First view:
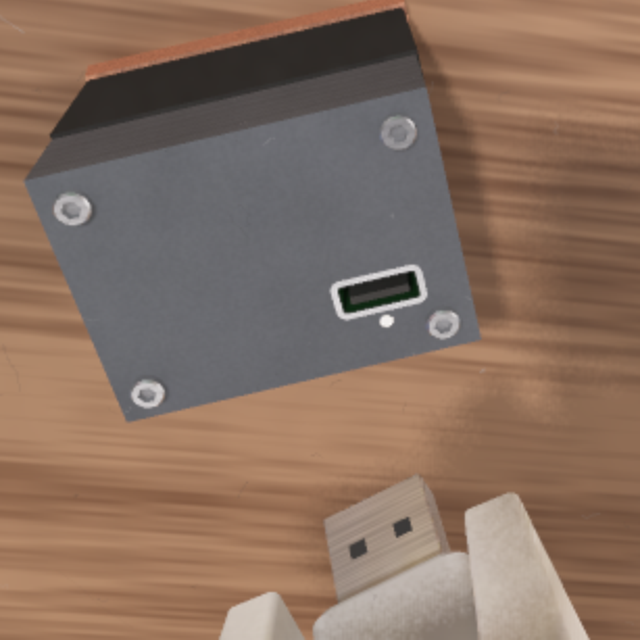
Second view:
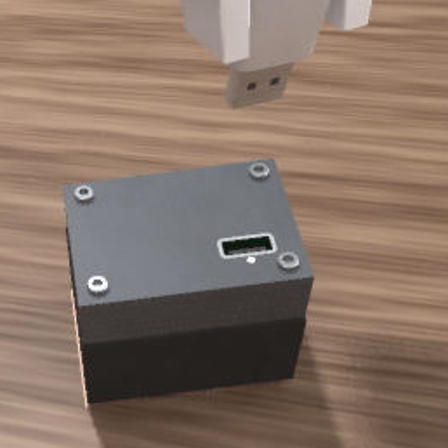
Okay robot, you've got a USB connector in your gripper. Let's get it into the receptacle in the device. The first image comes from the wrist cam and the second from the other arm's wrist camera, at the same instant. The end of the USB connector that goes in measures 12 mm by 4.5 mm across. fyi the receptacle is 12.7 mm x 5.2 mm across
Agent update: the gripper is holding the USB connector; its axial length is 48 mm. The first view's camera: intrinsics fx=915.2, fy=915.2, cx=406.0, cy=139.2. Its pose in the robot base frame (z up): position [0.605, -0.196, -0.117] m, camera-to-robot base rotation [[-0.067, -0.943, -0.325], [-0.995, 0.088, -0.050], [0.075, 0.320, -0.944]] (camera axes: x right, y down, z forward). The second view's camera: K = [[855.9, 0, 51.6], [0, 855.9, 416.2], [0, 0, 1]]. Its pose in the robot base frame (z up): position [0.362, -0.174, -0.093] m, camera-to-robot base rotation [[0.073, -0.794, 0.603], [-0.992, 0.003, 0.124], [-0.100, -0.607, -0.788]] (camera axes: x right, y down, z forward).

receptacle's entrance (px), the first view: x=379, y=292
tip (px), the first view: x=378, y=506
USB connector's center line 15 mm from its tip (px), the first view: x=407, y=629
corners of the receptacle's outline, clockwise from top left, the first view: x=336, y=287, x=414, y=269, x=421, y=296, x=344, y=314
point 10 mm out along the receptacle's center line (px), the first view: x=383, y=328
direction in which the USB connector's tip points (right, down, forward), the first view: [-0.22, -0.47, 0.85]
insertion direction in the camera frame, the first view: [-0.09, -0.39, 0.92]
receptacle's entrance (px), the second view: x=246, y=245
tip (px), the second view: x=252, y=97
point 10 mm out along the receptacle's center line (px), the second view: x=250, y=217
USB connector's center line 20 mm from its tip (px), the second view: x=276, y=18
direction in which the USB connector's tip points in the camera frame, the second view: [-0.02, 0.45, 0.89]
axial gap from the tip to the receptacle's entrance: 44.8 mm
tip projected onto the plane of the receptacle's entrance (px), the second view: x=235, y=244
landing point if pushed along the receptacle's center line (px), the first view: x=360, y=291
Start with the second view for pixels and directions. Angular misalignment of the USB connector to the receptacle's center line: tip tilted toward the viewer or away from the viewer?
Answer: away
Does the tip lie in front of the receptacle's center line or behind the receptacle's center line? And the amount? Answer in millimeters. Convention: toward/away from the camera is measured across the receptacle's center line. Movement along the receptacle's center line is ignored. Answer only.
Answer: behind, 0.1 mm
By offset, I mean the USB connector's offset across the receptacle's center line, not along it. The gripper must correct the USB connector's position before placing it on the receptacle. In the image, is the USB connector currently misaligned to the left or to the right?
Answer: To the left
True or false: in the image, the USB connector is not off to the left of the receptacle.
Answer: False
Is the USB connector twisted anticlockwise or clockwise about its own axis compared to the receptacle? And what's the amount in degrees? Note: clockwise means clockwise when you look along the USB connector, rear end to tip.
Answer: anticlockwise, 12 degrees
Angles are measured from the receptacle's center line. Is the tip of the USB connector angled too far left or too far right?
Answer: Too far left
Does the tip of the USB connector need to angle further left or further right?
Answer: Further right
